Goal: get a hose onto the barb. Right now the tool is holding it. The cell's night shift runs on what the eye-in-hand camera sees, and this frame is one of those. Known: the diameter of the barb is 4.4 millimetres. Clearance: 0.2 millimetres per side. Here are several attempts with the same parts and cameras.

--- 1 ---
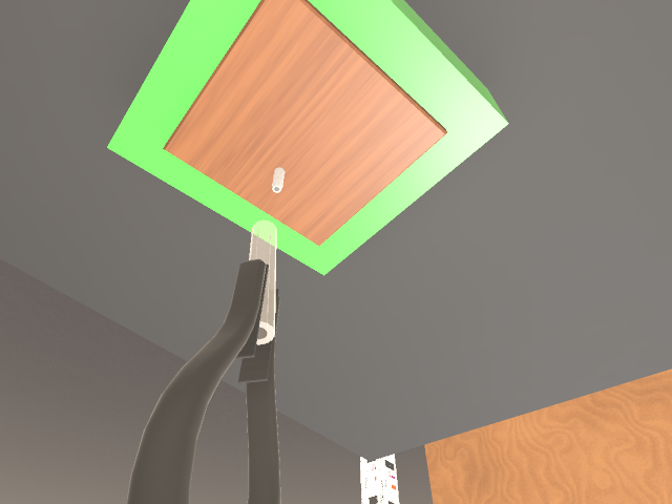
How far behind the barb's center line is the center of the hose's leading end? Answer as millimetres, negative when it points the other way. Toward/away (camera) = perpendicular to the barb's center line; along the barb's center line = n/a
4.2
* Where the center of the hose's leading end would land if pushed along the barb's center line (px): (270, 196)

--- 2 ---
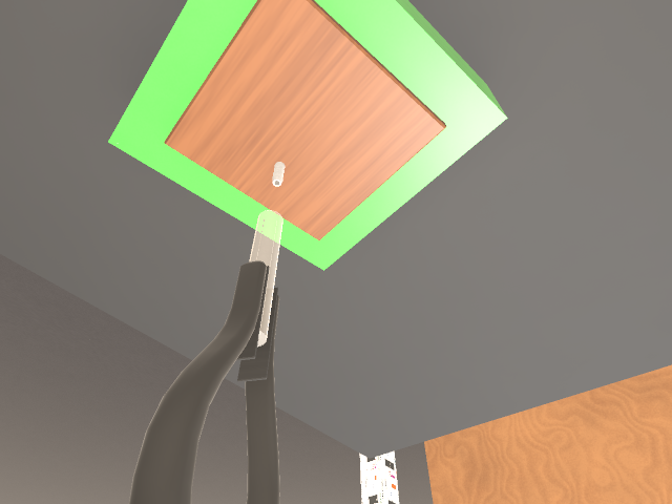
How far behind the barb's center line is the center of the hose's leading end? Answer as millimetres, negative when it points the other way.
0.0
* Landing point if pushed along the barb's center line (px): (276, 183)

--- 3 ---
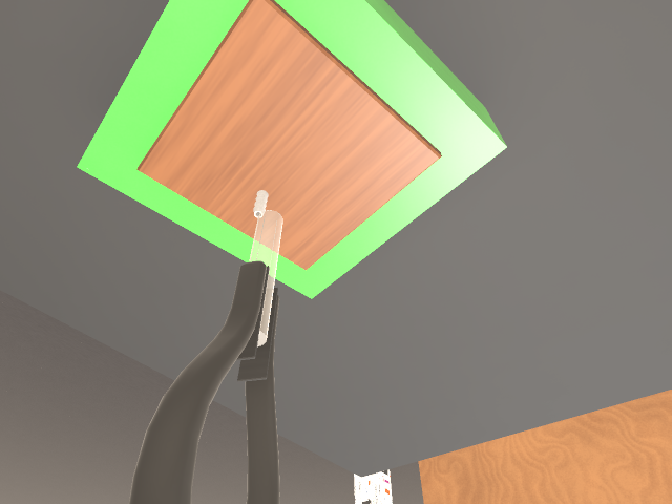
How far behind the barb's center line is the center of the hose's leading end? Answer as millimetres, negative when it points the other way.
-2.3
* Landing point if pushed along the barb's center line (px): (271, 212)

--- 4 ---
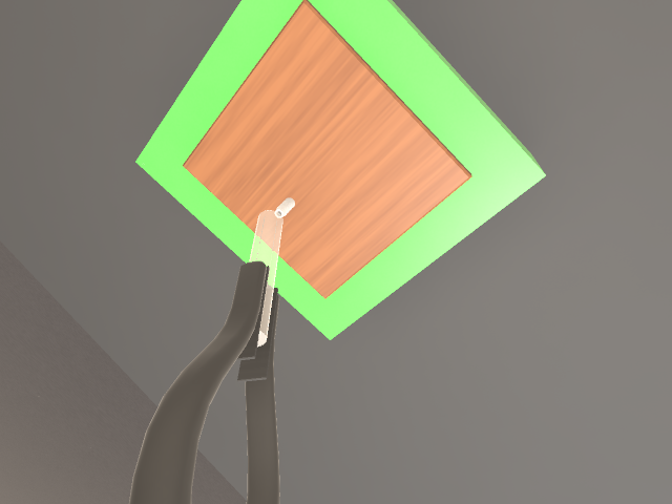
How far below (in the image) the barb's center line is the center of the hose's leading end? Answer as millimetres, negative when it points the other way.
0.2
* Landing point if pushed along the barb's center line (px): (276, 214)

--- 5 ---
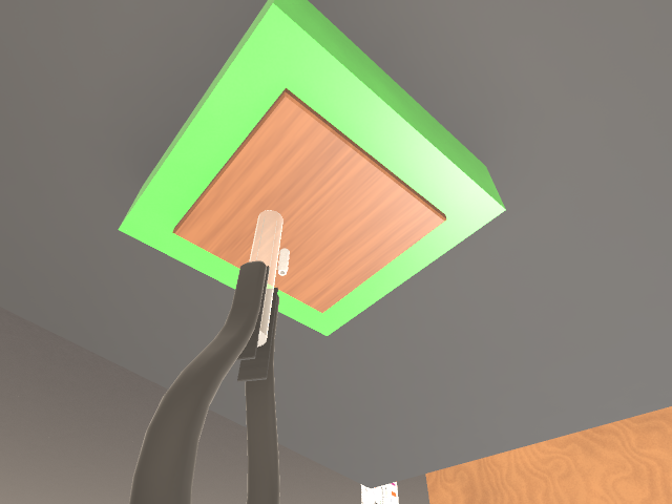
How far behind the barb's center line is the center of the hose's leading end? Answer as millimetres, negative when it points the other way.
-29.4
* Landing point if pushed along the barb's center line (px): (271, 215)
